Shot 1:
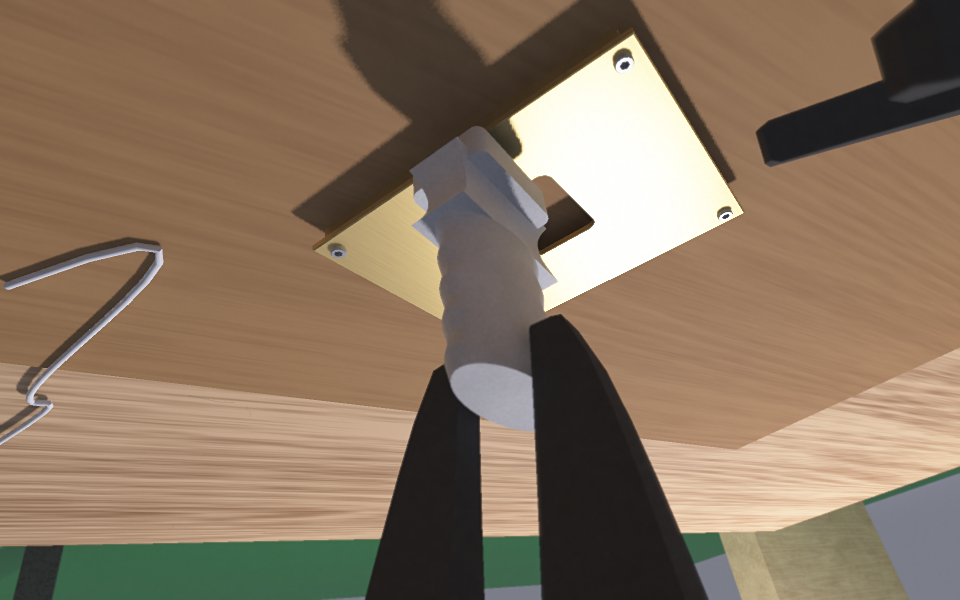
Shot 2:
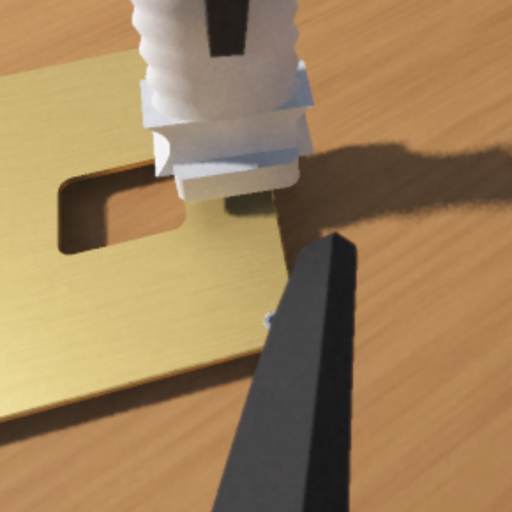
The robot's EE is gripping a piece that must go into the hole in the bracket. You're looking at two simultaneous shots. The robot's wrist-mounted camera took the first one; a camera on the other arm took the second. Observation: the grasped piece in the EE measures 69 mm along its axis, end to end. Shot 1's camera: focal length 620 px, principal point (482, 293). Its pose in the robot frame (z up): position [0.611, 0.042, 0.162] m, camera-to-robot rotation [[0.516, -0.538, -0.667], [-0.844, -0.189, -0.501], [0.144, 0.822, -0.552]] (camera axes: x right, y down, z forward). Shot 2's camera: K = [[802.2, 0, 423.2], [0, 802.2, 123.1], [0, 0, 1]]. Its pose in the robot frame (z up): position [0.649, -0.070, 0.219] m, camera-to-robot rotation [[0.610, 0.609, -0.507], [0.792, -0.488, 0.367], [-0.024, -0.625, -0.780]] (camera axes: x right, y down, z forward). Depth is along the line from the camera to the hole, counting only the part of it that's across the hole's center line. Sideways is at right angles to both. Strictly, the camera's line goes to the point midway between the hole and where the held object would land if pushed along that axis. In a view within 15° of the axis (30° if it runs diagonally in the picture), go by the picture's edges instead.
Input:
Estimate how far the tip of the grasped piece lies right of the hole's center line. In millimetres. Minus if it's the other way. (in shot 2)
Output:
32
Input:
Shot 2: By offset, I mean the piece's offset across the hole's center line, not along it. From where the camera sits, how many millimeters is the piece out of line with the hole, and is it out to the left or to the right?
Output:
32 mm, to the right
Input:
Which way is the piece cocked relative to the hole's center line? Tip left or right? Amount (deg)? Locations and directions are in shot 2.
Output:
Left, 7°
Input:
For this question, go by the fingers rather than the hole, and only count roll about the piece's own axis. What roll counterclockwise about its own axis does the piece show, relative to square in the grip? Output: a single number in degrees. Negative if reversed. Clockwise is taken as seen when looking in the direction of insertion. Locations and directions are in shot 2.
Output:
0
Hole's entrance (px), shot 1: (539, 219)
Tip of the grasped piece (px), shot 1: (478, 181)
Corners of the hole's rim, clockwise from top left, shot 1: (475, 214), (545, 171), (599, 224), (533, 259)
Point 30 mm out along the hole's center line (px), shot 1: (559, 298)
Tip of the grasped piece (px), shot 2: (236, 160)
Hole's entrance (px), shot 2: (121, 203)
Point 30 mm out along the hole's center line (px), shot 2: (81, 134)
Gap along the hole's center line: 6 mm
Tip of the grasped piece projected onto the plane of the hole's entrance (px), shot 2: (240, 173)
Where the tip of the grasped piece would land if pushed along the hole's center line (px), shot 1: (476, 166)
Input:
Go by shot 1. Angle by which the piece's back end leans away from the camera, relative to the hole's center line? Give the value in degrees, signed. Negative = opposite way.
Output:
-7
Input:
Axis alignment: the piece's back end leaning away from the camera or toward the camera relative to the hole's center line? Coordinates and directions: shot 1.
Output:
Toward
